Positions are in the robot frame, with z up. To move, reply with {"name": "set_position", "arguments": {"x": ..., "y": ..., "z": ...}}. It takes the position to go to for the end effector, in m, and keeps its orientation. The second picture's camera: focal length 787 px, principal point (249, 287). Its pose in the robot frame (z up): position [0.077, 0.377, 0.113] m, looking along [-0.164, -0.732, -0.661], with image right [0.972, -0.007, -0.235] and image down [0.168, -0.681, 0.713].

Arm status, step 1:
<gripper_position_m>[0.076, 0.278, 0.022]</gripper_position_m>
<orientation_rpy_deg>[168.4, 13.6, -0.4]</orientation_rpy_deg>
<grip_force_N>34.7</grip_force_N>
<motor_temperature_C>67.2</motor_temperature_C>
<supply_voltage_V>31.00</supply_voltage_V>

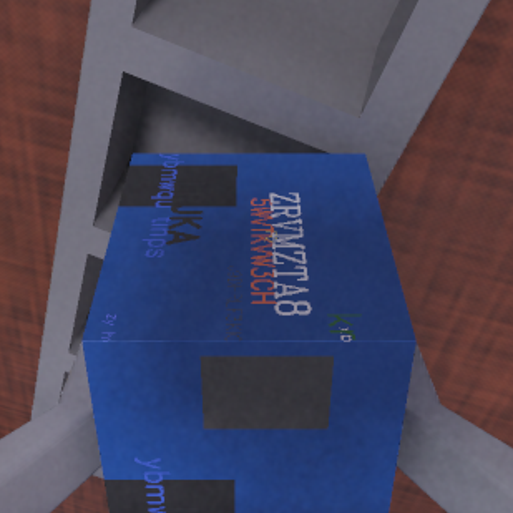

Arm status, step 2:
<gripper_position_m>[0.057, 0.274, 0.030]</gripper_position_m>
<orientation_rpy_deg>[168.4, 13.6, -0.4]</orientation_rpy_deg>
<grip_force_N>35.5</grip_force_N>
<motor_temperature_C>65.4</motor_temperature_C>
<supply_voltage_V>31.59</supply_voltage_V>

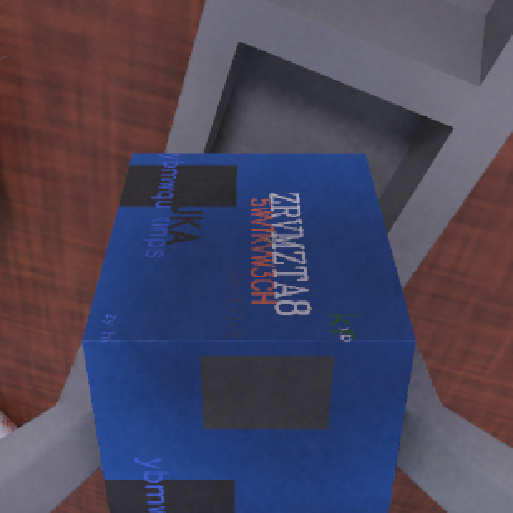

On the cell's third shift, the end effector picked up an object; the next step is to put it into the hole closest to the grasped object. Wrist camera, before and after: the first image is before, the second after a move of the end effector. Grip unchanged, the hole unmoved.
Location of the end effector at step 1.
[0.076, 0.278, 0.022]
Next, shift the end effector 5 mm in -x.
{"name": "set_position", "arguments": {"x": 0.052, "y": 0.274, "z": 0.030}}
